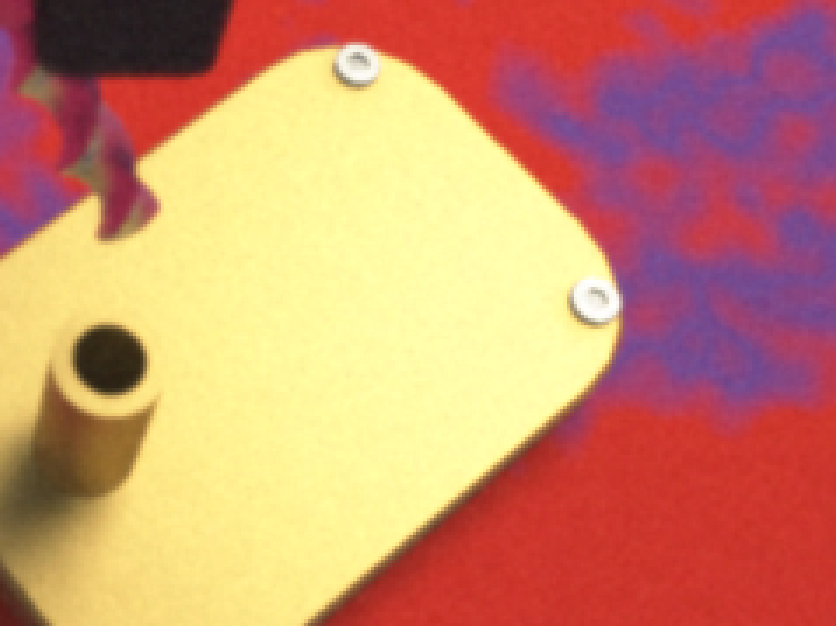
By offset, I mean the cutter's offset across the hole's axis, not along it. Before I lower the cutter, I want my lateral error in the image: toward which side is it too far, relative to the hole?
The left.
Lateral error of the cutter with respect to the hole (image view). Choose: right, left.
Left
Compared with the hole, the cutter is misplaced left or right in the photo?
Left
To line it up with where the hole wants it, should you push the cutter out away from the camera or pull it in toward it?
Pull in
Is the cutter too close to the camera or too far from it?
Too far
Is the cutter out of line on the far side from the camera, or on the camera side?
On the far side from the camera, 5 mm.
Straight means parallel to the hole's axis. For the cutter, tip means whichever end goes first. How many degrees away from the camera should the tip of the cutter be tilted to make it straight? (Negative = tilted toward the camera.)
-9°
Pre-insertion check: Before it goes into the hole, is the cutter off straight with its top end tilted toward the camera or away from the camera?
Its top end is tilted 9° toward the camera.
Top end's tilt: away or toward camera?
toward
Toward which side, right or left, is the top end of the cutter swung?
left
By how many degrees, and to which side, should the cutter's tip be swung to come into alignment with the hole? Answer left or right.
15 degrees, left
